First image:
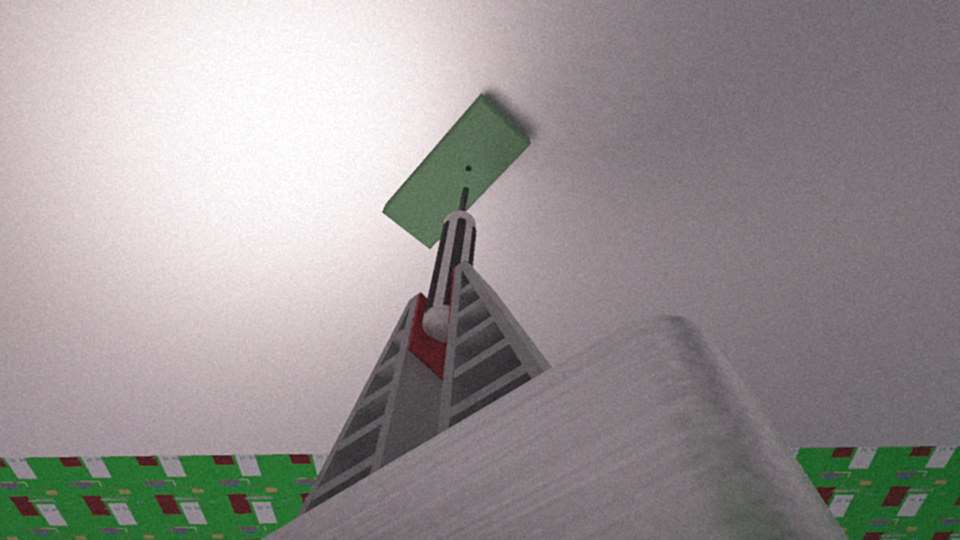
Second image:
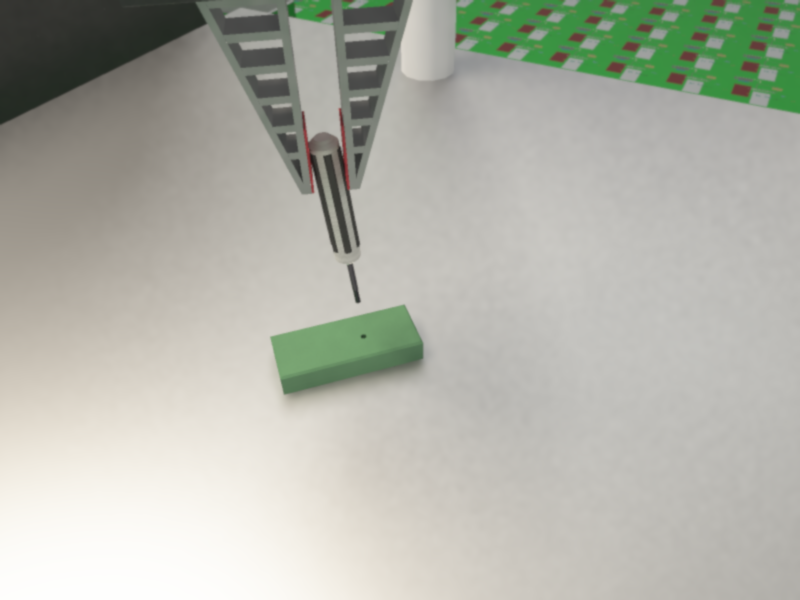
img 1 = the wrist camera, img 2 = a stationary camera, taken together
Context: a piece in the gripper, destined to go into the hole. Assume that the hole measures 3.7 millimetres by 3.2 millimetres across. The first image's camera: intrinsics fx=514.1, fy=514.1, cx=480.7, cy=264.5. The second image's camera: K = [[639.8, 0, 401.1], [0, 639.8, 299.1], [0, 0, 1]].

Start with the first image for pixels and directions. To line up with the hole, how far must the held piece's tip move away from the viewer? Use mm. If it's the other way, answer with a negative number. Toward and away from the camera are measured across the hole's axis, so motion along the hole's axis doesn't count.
-1.1
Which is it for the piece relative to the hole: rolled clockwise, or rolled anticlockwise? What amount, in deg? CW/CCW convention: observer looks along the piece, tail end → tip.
Hard to tell from this view: probably between 42° clockwise and 4° clockwise. A closer look or another angle would help.
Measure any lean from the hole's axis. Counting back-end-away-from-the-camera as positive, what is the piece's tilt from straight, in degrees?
5 degrees
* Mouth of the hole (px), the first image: (468, 168)
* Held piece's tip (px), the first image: (465, 189)
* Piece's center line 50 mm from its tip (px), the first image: (456, 245)
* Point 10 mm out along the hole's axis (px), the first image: (468, 175)
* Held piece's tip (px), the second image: (358, 301)
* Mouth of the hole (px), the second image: (363, 336)
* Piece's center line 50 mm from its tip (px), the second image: (342, 229)
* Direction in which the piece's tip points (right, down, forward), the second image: [0.10, 0.69, 0.71]
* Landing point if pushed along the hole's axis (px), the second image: (361, 337)
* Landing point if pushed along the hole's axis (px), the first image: (467, 170)
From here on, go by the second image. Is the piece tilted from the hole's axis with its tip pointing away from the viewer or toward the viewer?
Away
